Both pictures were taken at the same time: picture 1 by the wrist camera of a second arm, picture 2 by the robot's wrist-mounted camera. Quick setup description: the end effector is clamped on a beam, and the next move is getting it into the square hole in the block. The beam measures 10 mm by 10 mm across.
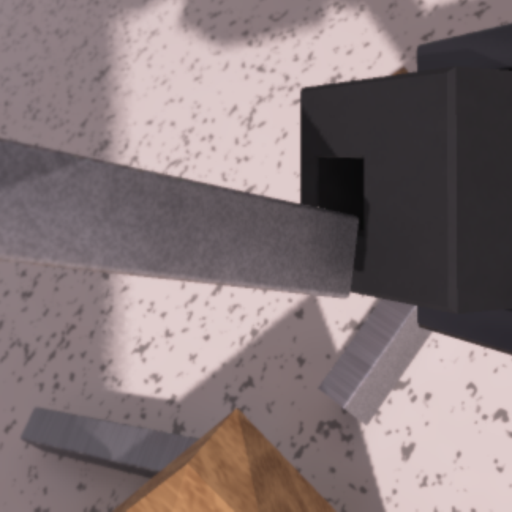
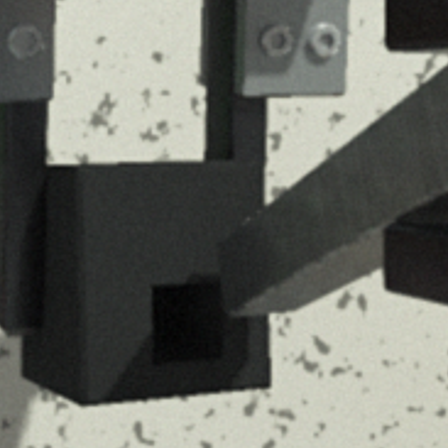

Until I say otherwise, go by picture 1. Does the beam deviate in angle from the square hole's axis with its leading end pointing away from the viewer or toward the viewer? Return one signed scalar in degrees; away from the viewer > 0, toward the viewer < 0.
16

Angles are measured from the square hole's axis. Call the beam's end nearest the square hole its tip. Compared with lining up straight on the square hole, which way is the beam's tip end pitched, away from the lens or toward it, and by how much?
Away from the lens, 16°

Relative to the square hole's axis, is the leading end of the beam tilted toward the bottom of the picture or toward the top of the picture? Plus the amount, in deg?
8° down

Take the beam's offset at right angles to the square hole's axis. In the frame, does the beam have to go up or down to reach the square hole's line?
It has to go up in the frame.

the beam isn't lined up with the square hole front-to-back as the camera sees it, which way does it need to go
back, away from the camera
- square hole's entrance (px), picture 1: (338,195)
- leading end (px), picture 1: (321,253)
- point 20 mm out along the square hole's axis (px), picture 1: (206,197)
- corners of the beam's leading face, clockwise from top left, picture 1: (296,211), (359,215), (349,299), (286,289)
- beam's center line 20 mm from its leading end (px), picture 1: (205,234)
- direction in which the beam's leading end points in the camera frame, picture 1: [0.69, 0.20, 0.70]
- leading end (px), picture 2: (256,276)
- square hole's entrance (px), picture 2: (188,322)
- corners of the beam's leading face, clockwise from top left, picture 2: (215,241), (287,237), (298,311), (225,317)
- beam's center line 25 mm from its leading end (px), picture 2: (319,237)
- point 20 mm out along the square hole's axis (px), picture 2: (257,341)
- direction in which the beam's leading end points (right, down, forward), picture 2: [-0.17, 0.33, 0.93]
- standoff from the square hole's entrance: 7.2 mm
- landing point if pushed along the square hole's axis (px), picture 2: (232,272)
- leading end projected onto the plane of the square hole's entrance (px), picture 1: (368,251)
